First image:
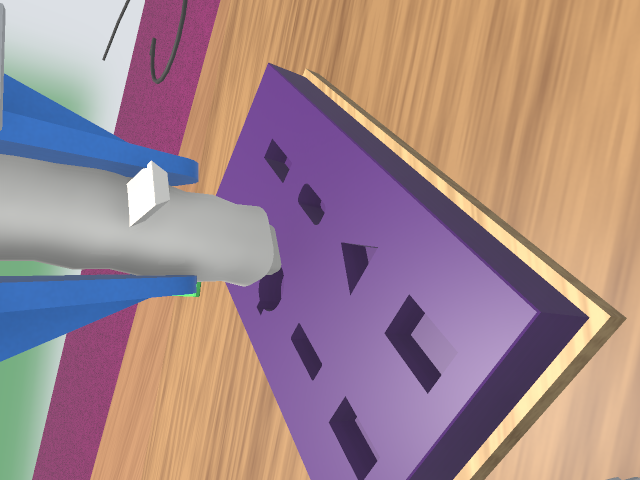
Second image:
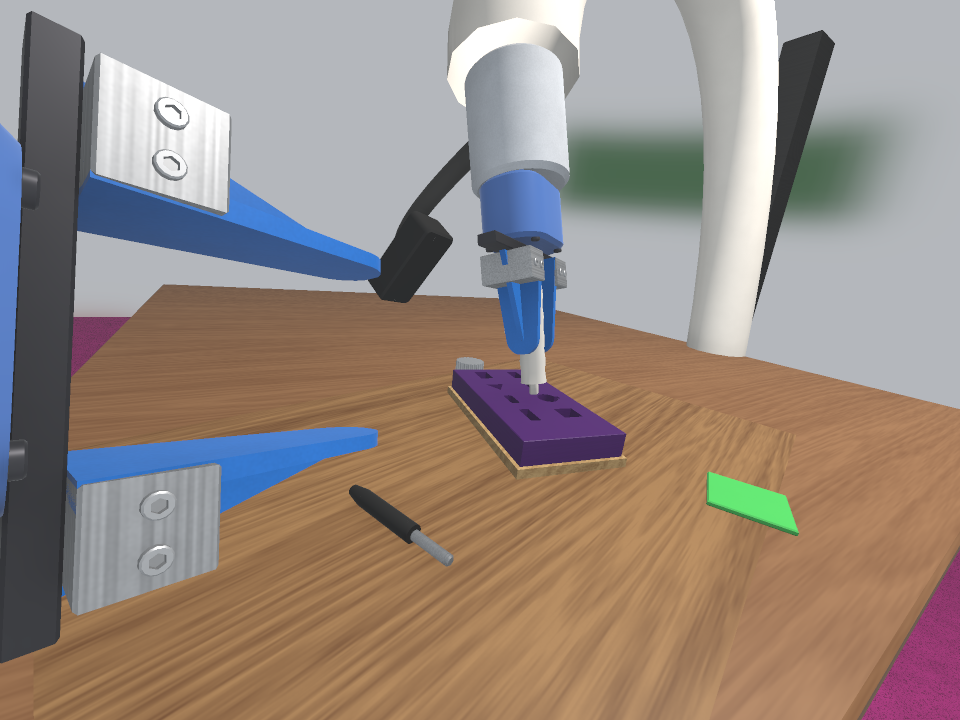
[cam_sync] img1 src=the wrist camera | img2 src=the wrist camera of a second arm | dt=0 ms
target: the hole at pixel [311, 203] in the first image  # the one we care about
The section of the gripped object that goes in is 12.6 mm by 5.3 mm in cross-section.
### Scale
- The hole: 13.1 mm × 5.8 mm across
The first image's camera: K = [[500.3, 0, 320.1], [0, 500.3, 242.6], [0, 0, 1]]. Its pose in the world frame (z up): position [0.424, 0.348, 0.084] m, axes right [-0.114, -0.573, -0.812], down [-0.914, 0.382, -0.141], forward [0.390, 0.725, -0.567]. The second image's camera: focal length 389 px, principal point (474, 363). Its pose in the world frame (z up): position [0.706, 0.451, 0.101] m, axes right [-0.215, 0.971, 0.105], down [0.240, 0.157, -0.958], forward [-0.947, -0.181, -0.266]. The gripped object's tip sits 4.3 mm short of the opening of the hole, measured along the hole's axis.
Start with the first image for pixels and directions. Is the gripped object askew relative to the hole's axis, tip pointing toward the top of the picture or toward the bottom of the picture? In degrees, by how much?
down, 2°

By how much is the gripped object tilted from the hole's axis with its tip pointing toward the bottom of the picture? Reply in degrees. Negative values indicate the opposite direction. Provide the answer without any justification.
2

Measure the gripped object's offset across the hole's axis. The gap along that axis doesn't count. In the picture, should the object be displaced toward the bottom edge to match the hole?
No

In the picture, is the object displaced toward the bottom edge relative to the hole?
Yes

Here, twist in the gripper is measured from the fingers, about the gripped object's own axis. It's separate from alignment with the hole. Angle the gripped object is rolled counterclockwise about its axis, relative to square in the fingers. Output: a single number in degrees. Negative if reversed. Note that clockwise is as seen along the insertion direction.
22

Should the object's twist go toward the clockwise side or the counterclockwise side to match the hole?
counterclockwise

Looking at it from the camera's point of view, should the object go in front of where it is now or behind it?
front

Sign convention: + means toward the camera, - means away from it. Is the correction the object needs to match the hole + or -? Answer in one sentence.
The correction is +.

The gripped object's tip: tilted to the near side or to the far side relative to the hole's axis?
far side

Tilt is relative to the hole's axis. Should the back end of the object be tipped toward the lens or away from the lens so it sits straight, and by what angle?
Away from the lens, 12°

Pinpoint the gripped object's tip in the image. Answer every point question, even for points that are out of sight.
(271, 250)

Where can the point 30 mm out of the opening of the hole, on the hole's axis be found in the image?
(192, 176)

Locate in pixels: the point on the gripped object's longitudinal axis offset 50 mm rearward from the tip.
(59, 212)

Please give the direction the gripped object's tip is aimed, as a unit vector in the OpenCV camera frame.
[0.68, 0.14, 0.72]

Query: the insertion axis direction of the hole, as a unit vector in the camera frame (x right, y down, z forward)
[0.81, 0.14, 0.57]

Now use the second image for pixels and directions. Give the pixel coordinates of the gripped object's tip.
(534, 392)

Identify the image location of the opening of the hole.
(511, 399)

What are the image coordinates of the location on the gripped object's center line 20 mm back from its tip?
(532, 360)

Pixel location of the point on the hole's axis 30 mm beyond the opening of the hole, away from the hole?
(518, 351)

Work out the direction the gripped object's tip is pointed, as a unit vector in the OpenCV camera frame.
[0.07, 0.99, 0.15]

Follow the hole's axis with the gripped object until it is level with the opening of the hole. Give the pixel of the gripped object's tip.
(533, 398)

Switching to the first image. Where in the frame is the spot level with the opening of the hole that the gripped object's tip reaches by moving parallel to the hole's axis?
(286, 252)

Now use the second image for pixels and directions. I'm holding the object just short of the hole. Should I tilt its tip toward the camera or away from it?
Away from the camera.

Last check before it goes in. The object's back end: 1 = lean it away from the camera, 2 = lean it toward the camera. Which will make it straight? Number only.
2
